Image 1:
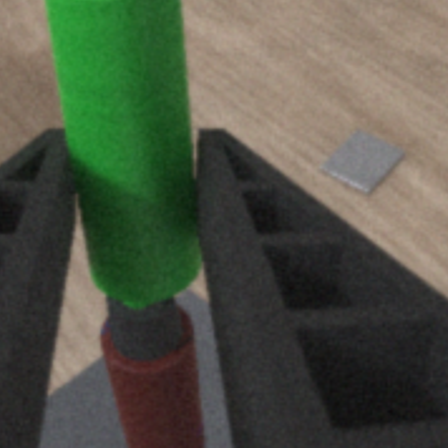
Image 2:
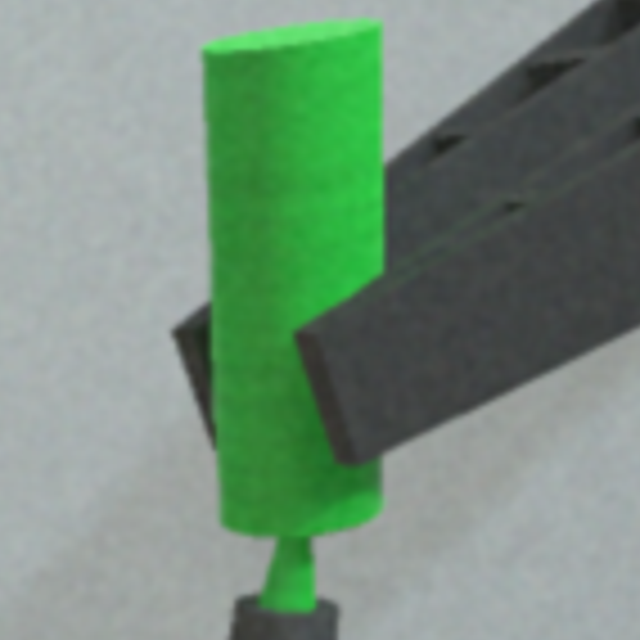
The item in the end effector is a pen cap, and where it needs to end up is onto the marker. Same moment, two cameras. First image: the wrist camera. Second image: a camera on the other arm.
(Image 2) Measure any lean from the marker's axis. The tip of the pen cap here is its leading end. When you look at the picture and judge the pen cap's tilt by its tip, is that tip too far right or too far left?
The tip is too far right.
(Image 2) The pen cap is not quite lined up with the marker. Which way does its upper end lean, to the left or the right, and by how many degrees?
To the left, 8°
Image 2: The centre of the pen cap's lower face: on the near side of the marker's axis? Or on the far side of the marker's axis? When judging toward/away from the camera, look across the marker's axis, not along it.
Far side
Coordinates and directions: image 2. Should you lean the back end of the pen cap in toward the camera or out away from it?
away
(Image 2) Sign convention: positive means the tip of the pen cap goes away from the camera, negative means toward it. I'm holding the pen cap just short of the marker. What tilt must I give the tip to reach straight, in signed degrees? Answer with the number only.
-5
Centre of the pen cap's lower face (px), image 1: (145, 265)
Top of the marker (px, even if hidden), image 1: (134, 264)
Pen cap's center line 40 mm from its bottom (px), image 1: (119, 47)
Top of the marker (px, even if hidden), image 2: (295, 534)
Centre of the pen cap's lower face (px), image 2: (300, 515)
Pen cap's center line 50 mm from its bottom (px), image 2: (291, 47)
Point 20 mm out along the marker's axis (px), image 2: (318, 353)
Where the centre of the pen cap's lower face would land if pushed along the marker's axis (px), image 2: (298, 529)
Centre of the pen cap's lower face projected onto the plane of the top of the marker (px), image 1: (146, 272)
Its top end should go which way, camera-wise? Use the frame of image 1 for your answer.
Toward the camera.
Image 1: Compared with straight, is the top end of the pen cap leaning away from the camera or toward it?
Away
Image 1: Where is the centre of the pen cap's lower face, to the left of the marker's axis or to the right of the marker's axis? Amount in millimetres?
Right, 1.8 mm
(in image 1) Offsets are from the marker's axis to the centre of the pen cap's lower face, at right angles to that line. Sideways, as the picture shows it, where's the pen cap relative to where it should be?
Too far right
